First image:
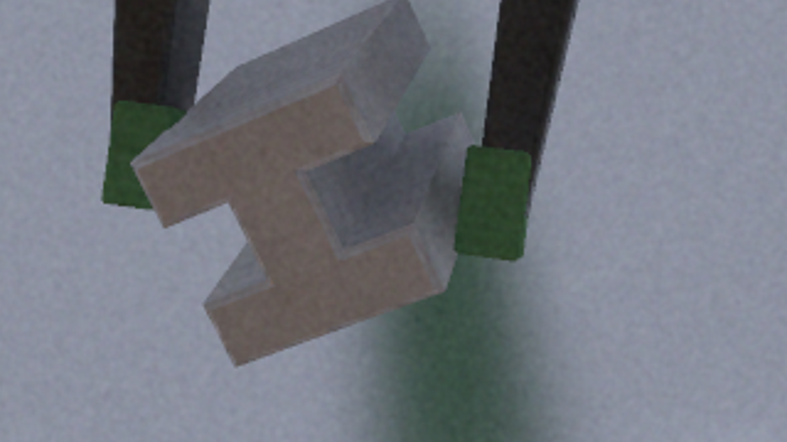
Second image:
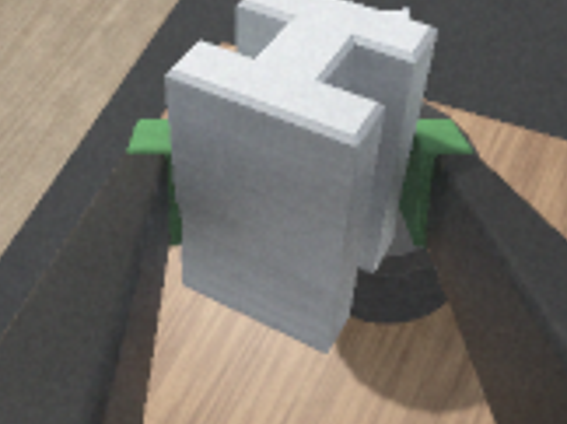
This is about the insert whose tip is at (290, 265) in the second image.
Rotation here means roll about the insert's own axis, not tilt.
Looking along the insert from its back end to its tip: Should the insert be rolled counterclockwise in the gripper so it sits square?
Yes
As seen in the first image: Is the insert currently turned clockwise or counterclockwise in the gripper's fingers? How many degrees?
Counterclockwise, 29.9 deg
